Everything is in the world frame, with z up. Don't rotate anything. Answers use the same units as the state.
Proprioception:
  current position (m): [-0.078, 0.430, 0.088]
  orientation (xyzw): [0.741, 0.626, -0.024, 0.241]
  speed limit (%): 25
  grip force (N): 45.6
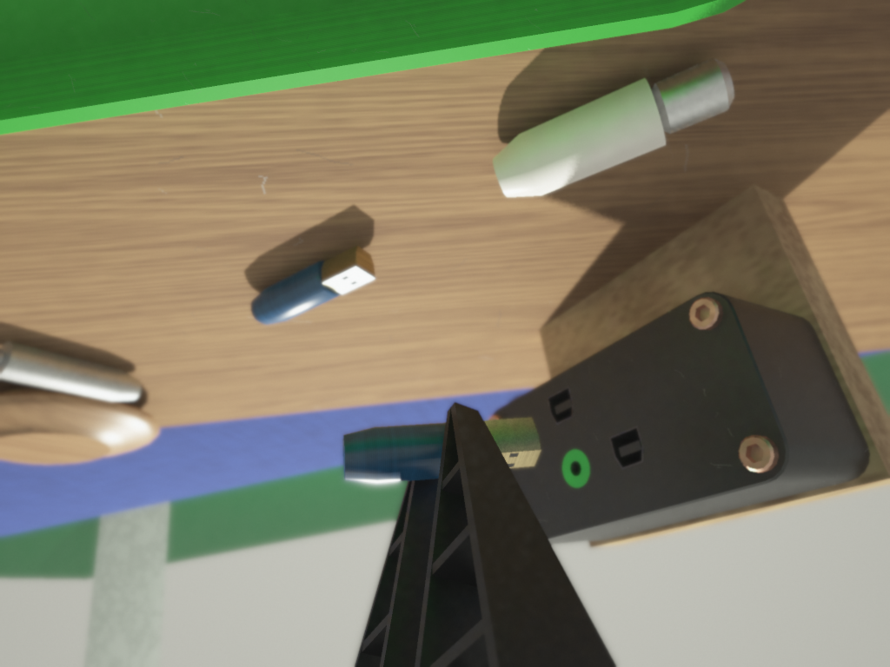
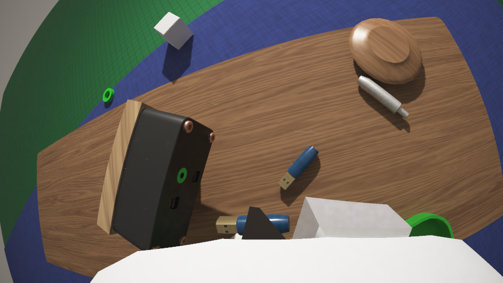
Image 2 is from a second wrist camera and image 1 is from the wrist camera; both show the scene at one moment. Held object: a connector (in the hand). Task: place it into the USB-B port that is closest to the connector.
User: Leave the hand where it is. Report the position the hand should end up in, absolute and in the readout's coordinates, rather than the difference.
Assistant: [-0.078, 0.430, 0.088]
